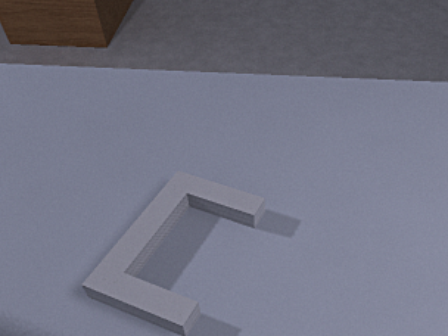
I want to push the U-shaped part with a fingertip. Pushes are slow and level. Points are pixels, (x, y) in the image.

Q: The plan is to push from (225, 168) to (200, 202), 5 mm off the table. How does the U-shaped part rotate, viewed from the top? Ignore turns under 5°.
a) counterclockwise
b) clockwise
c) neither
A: c
